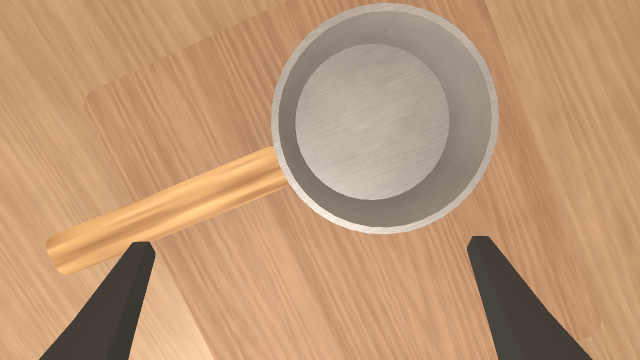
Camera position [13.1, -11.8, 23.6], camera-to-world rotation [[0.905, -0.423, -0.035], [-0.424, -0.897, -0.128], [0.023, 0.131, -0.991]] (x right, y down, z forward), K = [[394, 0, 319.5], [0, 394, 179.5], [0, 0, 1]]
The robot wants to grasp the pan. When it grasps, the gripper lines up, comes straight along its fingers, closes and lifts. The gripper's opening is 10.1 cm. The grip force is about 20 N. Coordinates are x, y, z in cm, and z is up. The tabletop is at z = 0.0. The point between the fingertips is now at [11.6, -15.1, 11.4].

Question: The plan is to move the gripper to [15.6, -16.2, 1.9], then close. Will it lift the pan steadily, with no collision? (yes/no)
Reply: no

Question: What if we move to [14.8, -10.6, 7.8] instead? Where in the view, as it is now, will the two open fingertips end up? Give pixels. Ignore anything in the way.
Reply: [207, 83] and [465, 80]

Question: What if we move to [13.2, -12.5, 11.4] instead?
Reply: [157, 149] and [484, 145]

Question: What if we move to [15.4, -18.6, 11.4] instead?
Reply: [306, 291] and [613, 285]
